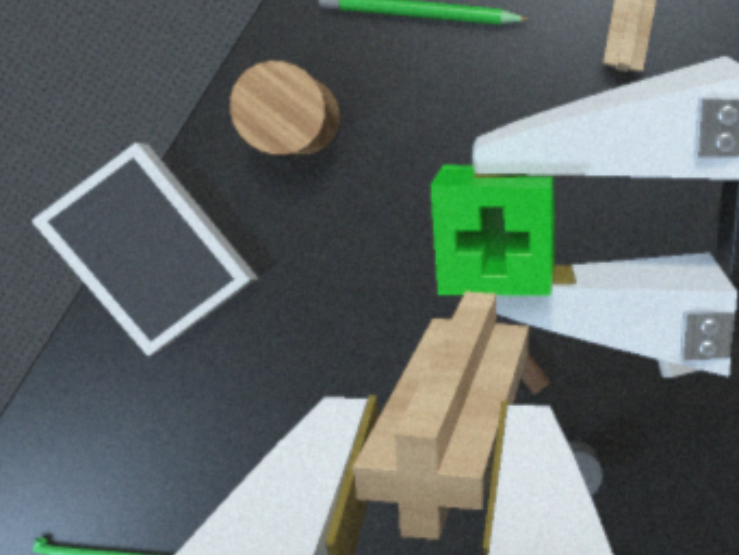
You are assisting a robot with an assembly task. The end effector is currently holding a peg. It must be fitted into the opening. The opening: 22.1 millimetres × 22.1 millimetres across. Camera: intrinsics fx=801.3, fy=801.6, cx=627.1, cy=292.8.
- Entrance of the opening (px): [493, 242]
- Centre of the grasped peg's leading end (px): [480, 335]
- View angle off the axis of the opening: 22°
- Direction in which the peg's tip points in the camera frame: [0.04, -0.44, 0.90]
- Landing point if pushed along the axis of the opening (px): [506, 239]
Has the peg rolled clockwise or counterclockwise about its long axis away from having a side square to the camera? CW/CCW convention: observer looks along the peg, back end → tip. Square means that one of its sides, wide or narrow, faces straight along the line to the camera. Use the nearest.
Counterclockwise
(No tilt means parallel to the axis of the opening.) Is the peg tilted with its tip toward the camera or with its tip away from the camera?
It's tilted 3° with its tip toward the camera.
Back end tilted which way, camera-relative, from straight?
Away from the camera.
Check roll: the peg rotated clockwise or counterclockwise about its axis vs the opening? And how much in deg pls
3° clockwise
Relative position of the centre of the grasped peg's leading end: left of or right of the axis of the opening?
Right
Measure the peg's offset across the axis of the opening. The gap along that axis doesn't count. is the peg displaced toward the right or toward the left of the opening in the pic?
toward the right
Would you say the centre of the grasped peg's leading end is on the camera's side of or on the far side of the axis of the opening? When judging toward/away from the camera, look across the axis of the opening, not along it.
Camera's side
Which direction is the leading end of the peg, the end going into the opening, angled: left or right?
right
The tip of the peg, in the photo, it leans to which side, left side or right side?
right
